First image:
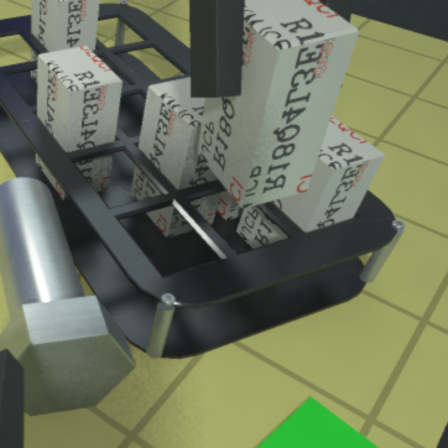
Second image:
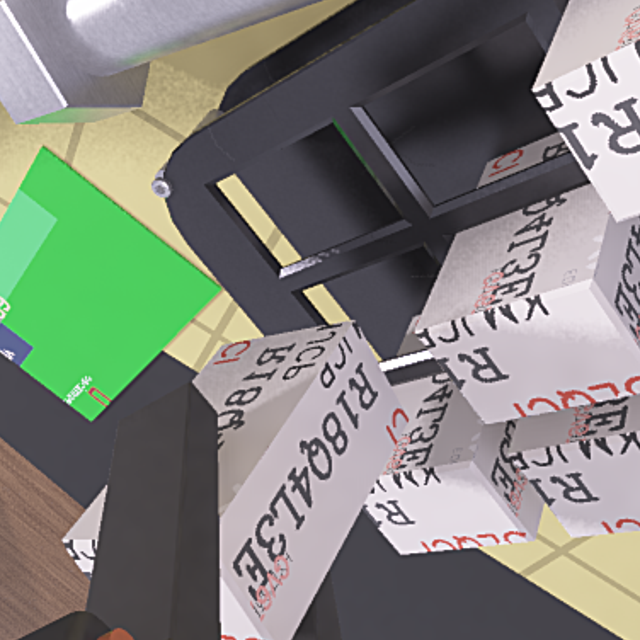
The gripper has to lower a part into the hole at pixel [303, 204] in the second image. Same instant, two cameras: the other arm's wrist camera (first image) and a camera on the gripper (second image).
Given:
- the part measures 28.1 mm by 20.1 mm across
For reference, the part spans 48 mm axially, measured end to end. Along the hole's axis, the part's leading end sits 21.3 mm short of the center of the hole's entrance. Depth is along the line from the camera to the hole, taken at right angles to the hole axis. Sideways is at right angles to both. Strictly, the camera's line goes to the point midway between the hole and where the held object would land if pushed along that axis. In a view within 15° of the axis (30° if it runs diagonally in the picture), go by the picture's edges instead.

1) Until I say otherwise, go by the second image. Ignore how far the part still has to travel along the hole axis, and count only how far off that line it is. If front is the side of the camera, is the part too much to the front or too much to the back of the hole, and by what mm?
Too much to the back, 13.9 mm.
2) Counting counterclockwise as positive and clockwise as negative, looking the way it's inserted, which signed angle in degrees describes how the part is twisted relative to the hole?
-7°
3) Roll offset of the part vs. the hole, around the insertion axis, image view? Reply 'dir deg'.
cw 7
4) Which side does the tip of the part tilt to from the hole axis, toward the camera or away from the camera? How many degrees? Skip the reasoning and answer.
Away, 3°
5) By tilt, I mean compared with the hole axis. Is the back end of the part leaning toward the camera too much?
Yes
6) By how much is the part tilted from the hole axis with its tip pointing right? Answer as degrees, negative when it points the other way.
5
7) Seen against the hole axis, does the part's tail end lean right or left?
Left
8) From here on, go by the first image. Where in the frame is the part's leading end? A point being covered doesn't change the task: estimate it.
[249, 173]
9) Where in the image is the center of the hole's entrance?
[168, 236]
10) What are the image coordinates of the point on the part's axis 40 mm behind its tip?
[278, 44]
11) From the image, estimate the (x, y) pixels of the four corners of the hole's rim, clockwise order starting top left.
[118, 216], [172, 202], [222, 256], [164, 274]
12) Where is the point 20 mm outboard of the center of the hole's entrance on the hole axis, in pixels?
[180, 185]
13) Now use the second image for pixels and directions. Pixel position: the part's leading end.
[314, 378]
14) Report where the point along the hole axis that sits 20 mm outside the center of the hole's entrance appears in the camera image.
[258, 274]
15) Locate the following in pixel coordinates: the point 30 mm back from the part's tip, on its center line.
[229, 502]
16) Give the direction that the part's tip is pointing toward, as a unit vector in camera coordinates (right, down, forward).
[0.48, -0.54, 0.69]
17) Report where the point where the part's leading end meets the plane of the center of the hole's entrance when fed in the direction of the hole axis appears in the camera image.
[355, 298]
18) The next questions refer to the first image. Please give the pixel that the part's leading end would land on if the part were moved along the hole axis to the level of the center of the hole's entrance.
[231, 227]
